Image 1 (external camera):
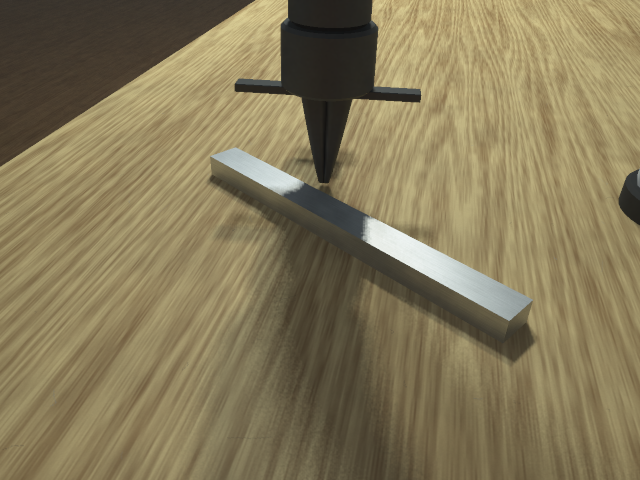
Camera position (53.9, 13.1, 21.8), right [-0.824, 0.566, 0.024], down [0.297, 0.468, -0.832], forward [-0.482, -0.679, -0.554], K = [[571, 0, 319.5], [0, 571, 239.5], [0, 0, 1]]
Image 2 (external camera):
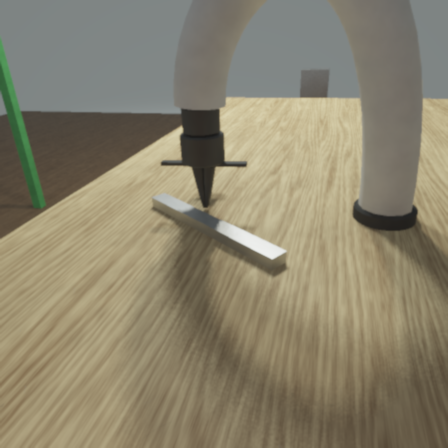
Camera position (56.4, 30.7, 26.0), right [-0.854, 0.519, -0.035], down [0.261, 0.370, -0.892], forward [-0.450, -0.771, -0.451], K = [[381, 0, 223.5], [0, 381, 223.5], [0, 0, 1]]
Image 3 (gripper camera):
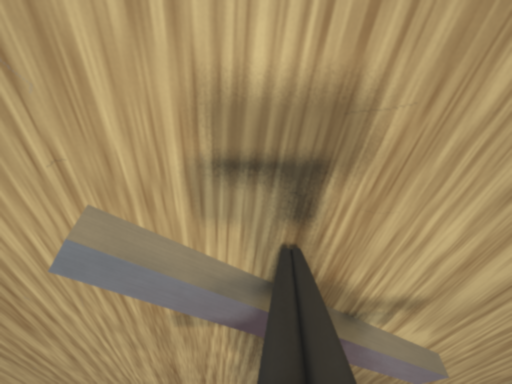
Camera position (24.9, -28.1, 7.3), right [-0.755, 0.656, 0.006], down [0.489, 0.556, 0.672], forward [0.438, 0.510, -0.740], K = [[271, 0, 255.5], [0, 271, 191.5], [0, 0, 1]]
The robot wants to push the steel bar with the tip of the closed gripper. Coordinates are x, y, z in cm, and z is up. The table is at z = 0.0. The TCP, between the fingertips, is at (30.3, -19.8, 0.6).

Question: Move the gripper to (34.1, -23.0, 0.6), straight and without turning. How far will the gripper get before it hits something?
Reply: About 3.1 cm
